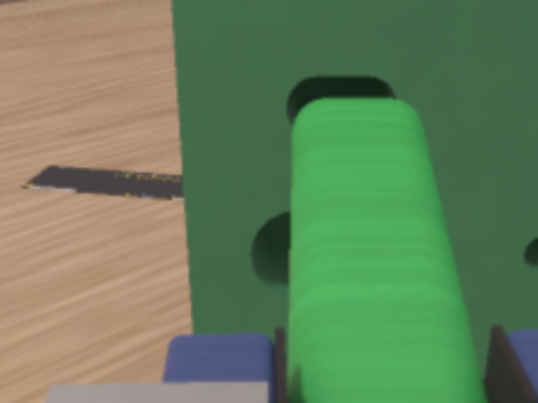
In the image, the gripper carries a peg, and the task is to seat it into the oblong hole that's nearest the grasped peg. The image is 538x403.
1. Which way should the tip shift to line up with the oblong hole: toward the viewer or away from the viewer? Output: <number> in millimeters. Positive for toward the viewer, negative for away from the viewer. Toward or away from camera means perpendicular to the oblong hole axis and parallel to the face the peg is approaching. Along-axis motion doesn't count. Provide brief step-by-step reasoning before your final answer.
Tip at (357, 132), oblong hole at (341, 107)
Gap along the axis ≈ 36.5 mm
Pushed straight in, it lands at (344, 88)
Its miss has a component of 16.8 px toward the viewer
Scale that way ≈ 4.03 px/mm
Offset = 16.8 / 4.03 = 4.2 mm
Answer: -4.2
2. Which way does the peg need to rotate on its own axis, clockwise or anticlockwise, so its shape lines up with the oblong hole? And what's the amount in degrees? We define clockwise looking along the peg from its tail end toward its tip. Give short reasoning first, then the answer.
Across its tip, its midline runs from (293, 132) to (421, 133)
Matched to the oblong hole, that would run from (293, 132) to (421, 133)
So it's rolled about 0°
Answer: 0 degrees
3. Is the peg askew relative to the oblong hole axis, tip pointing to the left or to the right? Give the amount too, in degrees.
4 degrees right
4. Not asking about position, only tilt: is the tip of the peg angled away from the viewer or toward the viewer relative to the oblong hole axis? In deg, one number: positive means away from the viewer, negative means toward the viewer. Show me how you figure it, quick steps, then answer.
If it were straight, the peg would be seen about 18° from end-on
It's seen about 25° from end-on
Its tail end leans 25 - 18 = 7° away from the viewer, so its tip points toward the viewer
Answer: -7
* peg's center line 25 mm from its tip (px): (363, 190)
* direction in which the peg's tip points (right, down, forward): [0.01, -0.65, 0.76]
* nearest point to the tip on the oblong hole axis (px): (353, 153)
